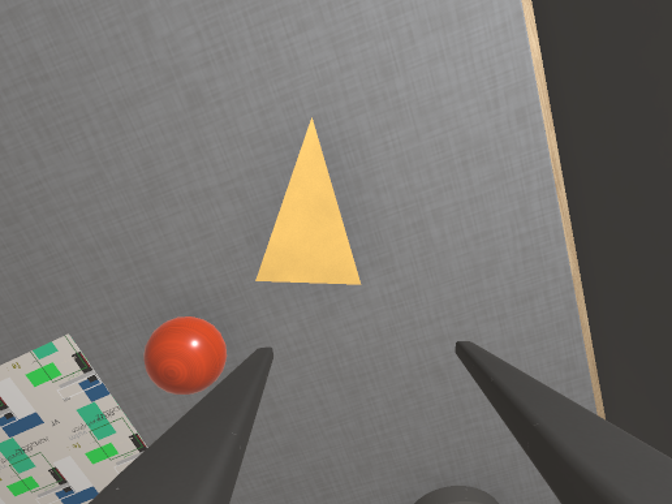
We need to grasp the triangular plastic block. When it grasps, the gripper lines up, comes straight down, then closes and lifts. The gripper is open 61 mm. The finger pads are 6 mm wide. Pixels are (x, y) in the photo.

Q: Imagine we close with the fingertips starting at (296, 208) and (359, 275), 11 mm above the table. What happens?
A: A finger hits the triangular plastic block on the way in.
